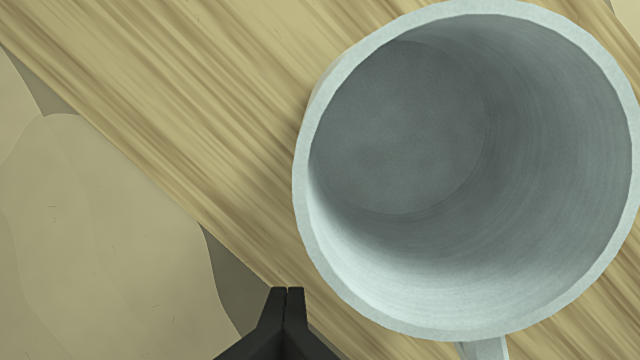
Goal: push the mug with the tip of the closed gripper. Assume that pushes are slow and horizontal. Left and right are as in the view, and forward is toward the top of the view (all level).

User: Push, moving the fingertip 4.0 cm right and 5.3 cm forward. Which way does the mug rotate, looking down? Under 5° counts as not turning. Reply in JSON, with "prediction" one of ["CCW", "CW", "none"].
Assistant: {"prediction": "CW"}

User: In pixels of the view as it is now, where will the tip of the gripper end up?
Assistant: (414, 148)

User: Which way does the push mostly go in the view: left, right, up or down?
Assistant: up

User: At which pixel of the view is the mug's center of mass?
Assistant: (420, 160)
